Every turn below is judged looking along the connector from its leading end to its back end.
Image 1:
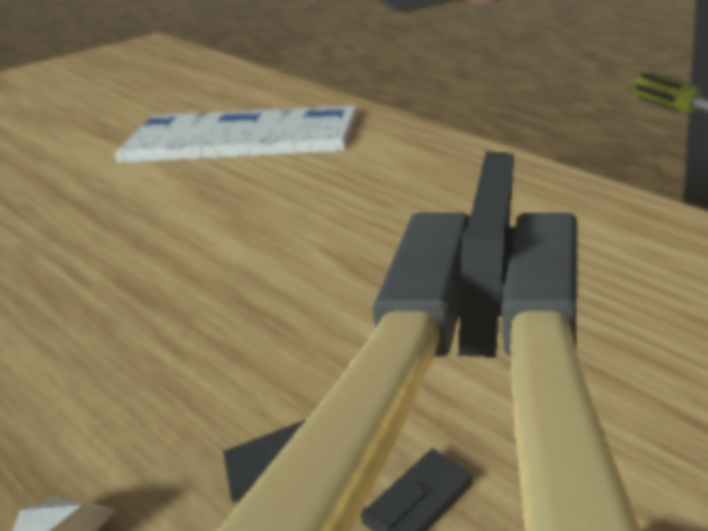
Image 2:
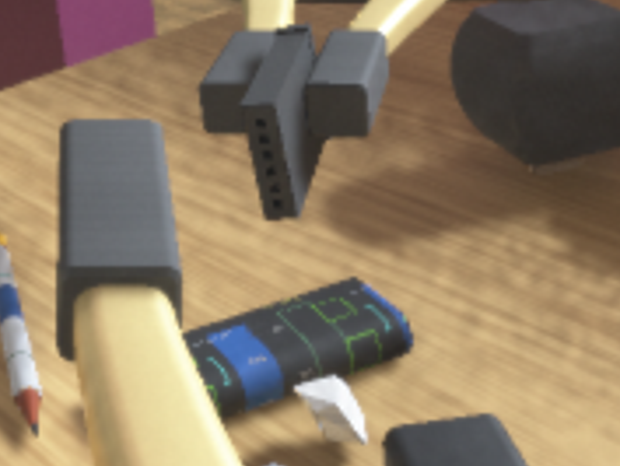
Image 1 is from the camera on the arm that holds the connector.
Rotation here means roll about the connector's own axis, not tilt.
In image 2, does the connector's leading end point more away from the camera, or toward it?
toward
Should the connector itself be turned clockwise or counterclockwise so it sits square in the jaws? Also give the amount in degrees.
5° clockwise
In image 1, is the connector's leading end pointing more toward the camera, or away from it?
away
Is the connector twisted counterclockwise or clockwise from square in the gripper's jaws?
counterclockwise
